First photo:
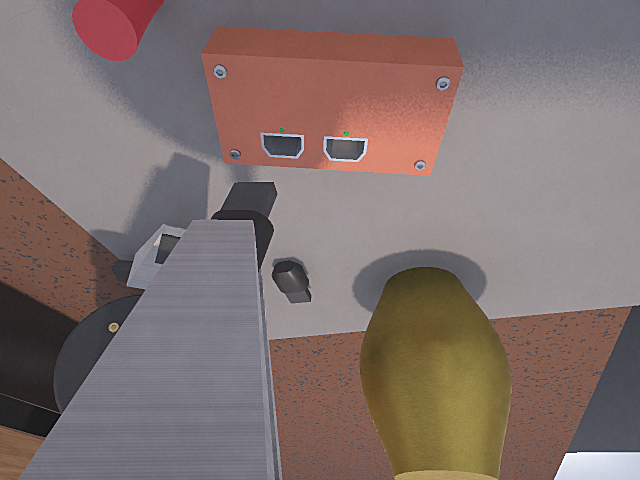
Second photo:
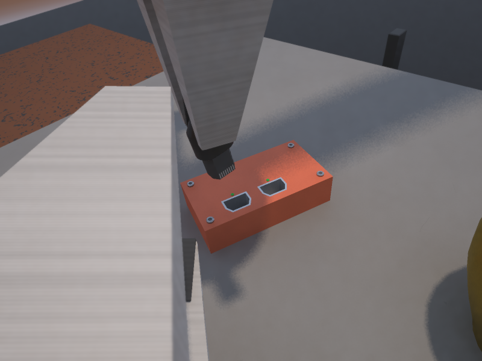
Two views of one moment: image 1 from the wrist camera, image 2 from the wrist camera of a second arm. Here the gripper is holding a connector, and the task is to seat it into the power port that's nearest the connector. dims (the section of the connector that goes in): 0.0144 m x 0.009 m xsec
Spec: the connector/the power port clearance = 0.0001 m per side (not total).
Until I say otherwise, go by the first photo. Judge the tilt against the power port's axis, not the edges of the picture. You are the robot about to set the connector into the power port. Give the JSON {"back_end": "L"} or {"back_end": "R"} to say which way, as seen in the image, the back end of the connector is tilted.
{"back_end": "L"}
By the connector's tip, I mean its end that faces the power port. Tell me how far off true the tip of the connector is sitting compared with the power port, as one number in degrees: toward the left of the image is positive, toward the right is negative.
-7°
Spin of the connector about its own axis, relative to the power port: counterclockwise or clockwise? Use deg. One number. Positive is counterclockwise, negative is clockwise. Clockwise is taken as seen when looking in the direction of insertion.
12
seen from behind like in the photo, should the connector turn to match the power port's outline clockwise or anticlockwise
clockwise
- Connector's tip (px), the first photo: (257, 191)
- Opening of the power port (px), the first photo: (282, 146)
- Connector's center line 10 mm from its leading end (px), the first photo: (248, 211)
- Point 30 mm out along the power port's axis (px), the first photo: (271, 199)
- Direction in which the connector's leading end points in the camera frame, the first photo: [0.19, -0.74, 0.65]
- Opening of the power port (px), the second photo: (237, 202)
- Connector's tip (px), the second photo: (223, 170)
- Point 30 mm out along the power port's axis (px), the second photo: (231, 163)
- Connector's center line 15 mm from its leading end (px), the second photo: (215, 149)
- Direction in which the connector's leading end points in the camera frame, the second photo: [0.22, 0.69, 0.69]
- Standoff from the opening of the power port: 27 mm
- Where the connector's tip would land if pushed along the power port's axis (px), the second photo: (229, 205)
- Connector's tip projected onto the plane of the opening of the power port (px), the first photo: (269, 144)
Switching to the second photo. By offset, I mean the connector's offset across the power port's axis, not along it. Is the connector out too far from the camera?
No
